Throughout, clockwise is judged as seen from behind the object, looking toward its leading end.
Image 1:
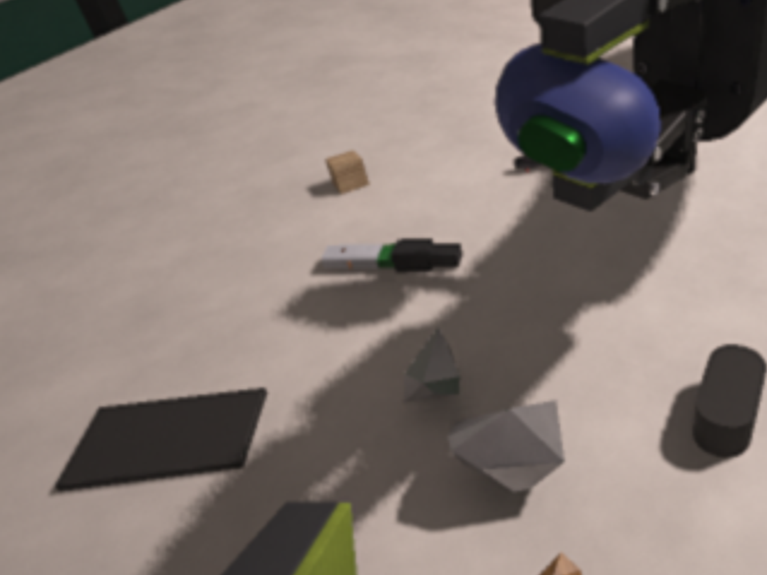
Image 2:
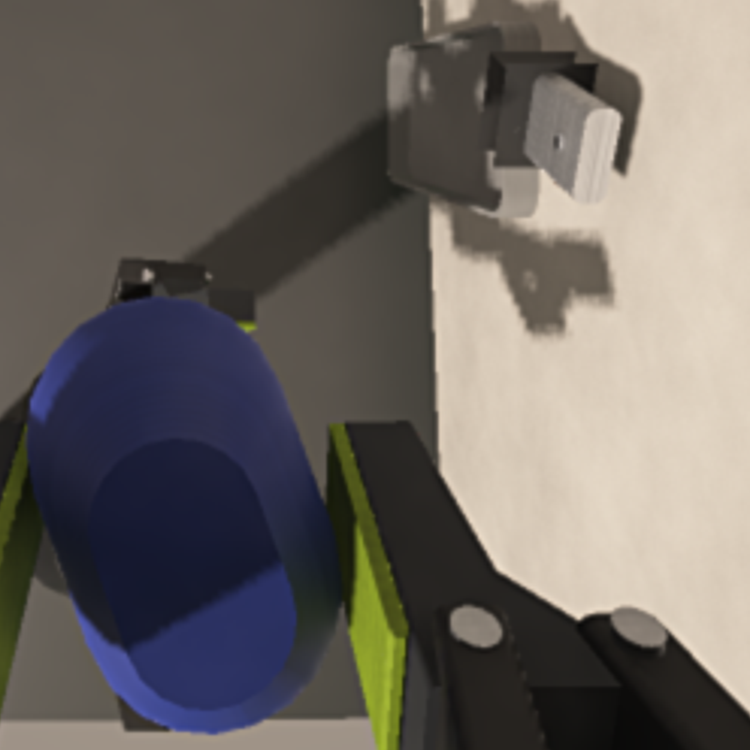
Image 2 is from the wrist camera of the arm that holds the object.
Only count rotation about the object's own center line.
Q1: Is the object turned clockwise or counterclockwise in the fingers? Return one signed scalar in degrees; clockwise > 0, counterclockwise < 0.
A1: -19.8
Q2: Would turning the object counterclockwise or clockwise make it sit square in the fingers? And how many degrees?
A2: clockwise, 19.8 degrees
